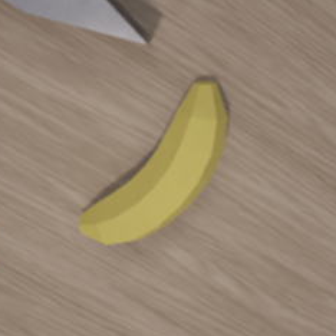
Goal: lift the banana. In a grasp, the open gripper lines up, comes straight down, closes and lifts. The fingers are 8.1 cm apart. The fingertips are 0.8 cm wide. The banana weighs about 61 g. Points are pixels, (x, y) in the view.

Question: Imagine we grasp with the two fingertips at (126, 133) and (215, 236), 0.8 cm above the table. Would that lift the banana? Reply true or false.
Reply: true
